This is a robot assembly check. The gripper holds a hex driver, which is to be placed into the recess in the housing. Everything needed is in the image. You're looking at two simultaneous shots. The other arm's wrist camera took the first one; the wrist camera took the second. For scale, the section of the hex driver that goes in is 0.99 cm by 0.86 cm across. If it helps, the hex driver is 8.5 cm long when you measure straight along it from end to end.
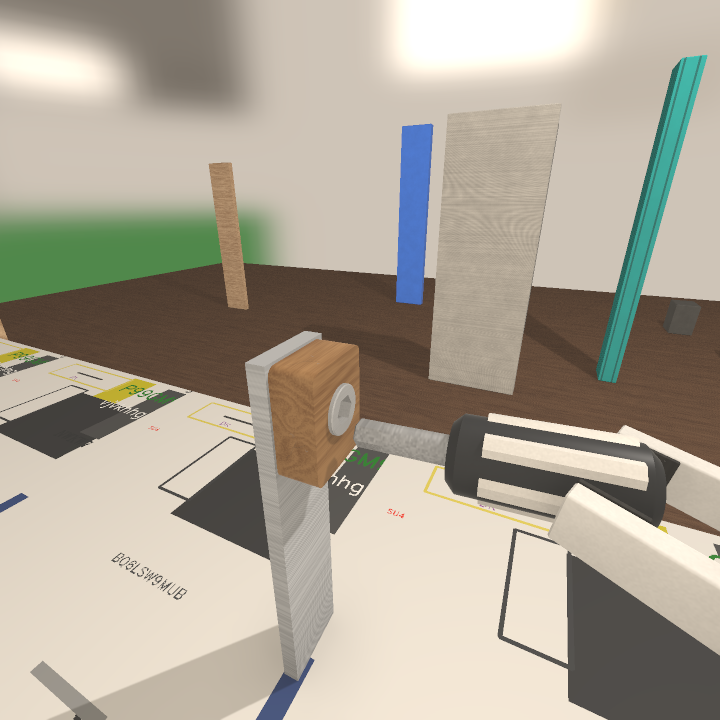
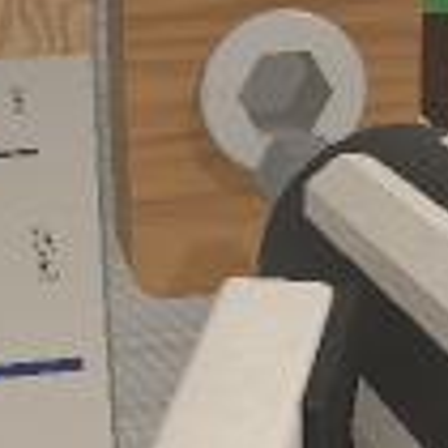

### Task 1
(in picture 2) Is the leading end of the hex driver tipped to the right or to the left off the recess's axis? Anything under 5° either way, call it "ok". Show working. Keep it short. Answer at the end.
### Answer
Leading end at [295, 173]
30 mm back along its center line: [380, 248]
If it were straight, that would be at [372, 259]
The difference has a component of 8.1 px to the right
At about 10.8 px/mm, that's 8.1 / 10.8 = 0.7 mm
Its rear end leans asin(0.7 / 30) = 1° that way, so its leading end points to the left
=> ok

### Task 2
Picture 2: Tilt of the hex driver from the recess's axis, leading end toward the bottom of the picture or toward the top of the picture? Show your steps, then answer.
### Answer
Leading end at [295, 173]
30 mm back along its center line: [380, 248]
If it were straight, that would be at [372, 259]
The difference has a component of 9.2 px toward the top of the picture
At about 10.56 px/mm, that's 9.2 / 10.56 = 0.9 mm
Its rear end leans asin(0.9 / 30) = 2° that way, so its leading end points toward the bottom of the picture
=> Down

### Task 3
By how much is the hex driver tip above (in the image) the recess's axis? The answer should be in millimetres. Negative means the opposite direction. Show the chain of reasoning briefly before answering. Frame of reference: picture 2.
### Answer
Leading end at [295, 173], recess at [285, 94]
Gap along the axis ≈ 5.0 mm
Pushed straight in, it lands at [285, 161]
Its miss has a component of 67.2 px toward the bottom of the picture
Scale that way ≈ 8.9 px/mm
Offset = 67.2 / 8.9 = 7.6 mm
=> -7.6

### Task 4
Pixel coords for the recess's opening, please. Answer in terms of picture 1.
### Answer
[344, 409]

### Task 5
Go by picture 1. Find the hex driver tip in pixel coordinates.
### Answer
[358, 432]

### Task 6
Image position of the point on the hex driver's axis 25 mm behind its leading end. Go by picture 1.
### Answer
[429, 446]

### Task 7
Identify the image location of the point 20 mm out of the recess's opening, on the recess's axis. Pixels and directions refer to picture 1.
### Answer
[399, 422]

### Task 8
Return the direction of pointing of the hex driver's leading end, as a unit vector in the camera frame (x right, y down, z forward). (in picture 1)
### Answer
[-0.92, -0.12, 0.37]

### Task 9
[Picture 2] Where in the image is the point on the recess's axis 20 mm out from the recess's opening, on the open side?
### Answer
[331, 137]

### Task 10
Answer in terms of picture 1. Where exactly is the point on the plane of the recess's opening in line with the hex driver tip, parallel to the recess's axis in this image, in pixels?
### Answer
[345, 428]
